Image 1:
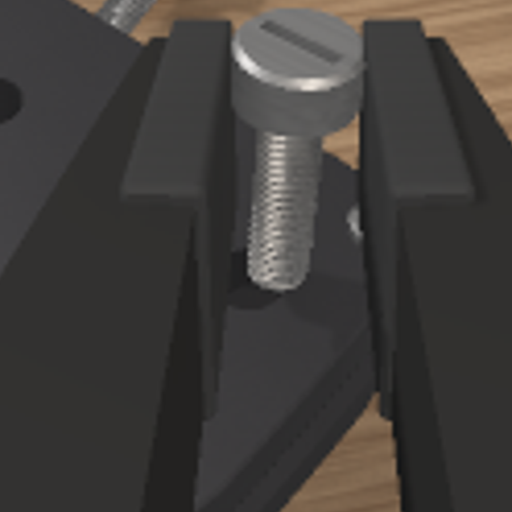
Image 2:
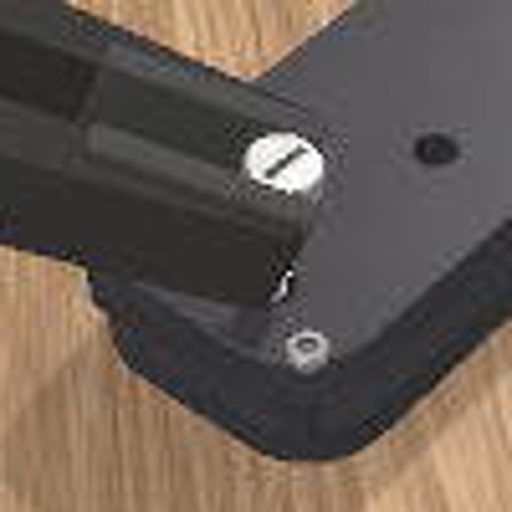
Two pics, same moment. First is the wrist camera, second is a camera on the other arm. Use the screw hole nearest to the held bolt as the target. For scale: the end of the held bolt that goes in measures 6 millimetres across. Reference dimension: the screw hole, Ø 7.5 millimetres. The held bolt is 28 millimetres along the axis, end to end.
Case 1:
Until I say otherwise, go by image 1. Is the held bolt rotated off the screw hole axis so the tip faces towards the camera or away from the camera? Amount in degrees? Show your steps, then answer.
Tip at (277, 269)
20 mm back along its center line: (293, 115)
If it were straight, that would be at (274, 143)
The difference has a component of 29.5 px away from the camera
At about 8.87 px/mm, that's 29.5 / 8.87 = 3.3 mm
Its top leans asin(3.3 / 20) = 9° that way, so its tip points towards the camera
Answer: 9 degrees towards
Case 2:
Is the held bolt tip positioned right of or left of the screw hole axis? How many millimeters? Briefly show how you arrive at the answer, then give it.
Tip at (277, 269), screw hole at (249, 278)
Gap along the axis ≈ 2.7 mm
Pushed straight in, it lands at (277, 284)
Its miss has a component of 27.4 px right
Scale that way ≈ 10.07 px/mm
Offset = 27.4 / 10.07 = 2.7 mm
Answer: 2.7 mm right
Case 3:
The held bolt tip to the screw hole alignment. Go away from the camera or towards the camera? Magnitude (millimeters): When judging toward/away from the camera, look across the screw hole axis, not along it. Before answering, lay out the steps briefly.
Image 1: tip at (277, 269), screw hole at (249, 278)
Image 2: tip at (265, 287), screw hole at (273, 287)
Let g be the gap along the axis, d the offset away from image 1's camera, and s the offset to the right in image 1
s ≈ 2.7 mm
In image 1 it looks 0.7 mm out along the axis: 0.53 g + 0.84 d - 0.02 s = 0.7
In image 2 it looks 0.0 mm out along the axis: 0.69 g - 0.08 d - 0.72 s = 0.0
Solving: g = 2.7 mm, d = -0.8 mm
Answer: 0.8 mm away
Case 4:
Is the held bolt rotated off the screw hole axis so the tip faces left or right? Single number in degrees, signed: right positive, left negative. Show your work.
Tip at (277, 269)
20 mm back along its center line: (293, 115)
If it were straight, that would be at (274, 143)
The difference has a component of 21.0 px right
At about 11.7 px/mm, that's 21.0 / 11.7 = 1.8 mm
Its top leans asin(1.8 / 20) = 5° that way, so its tip points left
Answer: -5
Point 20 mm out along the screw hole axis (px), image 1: (242, 156)
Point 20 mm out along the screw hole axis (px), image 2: (263, 190)
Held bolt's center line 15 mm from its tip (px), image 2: (275, 222)
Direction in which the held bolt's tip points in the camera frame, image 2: [-0.18, 0.57, 0.80]
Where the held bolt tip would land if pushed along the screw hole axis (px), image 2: (267, 300)
